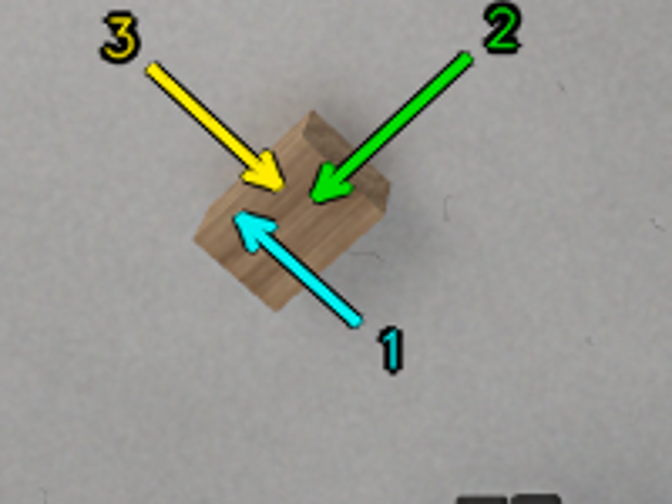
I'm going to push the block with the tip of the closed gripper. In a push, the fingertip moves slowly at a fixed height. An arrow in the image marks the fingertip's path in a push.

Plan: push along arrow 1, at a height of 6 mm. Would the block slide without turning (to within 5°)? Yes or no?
No
